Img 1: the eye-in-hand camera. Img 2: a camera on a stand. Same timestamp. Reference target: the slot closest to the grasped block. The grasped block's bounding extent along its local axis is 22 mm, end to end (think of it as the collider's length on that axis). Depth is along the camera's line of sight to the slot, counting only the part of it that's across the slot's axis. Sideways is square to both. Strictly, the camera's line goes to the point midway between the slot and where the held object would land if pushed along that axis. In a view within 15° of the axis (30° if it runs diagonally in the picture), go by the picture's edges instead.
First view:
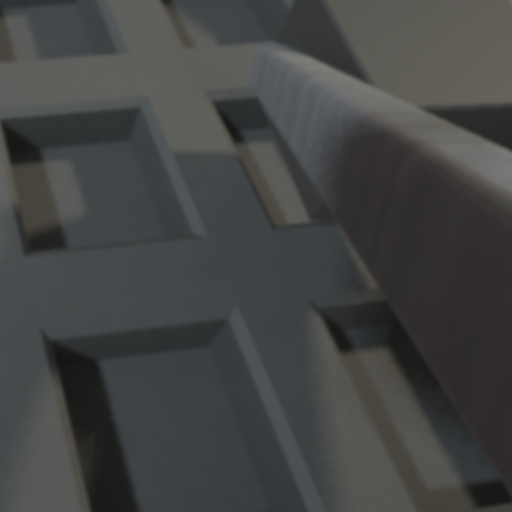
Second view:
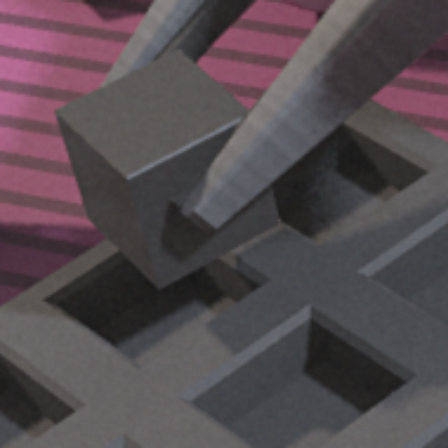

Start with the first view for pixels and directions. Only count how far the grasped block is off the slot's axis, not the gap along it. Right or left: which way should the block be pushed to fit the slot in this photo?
It should be pushed to the left.
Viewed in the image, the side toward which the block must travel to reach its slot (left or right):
Left
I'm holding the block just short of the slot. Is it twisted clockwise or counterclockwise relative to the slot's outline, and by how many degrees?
Clockwise, 6.1 degrees.
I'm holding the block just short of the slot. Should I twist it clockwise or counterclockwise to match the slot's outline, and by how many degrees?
Counterclockwise, 6.1 degrees.
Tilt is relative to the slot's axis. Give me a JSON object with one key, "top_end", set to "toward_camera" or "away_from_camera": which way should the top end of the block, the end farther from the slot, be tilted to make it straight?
{"top_end": "away_from_camera"}
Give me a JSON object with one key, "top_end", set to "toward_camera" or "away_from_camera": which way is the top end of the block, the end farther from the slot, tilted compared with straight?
{"top_end": "toward_camera"}
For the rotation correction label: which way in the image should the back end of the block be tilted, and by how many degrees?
Right, 1.7°
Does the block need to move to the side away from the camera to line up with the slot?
Yes
